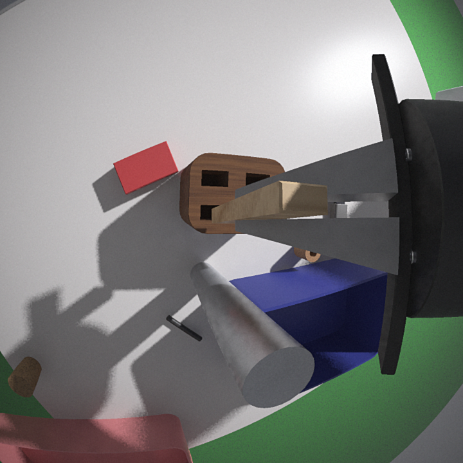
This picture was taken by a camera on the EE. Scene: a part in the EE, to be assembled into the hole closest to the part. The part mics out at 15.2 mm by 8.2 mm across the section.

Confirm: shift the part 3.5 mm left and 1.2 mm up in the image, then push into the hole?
Not yet. Swing the part's rear end 7 degrees down in the image, pivoting on its tip. Then make that move, and push it straight in.
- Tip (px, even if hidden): (224, 216)
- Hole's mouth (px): (213, 213)
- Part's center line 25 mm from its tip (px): (237, 213)
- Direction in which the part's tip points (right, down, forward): [-0.27, 0.00, 0.96]
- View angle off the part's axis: 15 degrees
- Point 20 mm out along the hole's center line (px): (222, 215)
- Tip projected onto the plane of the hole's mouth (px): (219, 215)
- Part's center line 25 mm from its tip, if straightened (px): (239, 220)
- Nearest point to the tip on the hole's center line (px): (218, 214)
